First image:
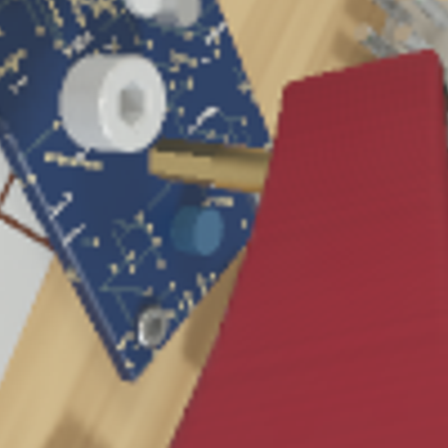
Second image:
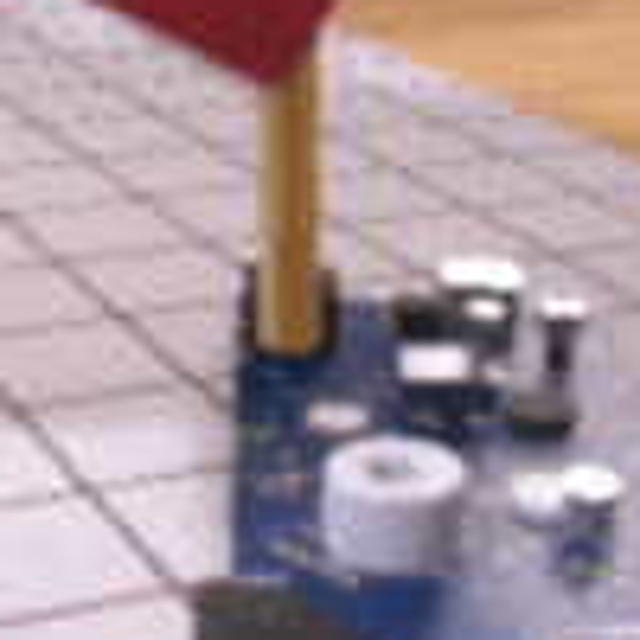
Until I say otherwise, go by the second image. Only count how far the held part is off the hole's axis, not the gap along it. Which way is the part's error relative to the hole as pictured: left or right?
Left
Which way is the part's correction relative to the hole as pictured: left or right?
Right
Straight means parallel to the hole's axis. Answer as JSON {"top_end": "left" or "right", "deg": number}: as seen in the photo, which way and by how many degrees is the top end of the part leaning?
{"top_end": "left", "deg": 2.7}
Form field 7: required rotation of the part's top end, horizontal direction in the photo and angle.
Right, 2.7°
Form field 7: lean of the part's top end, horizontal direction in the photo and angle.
Left, 2.7°
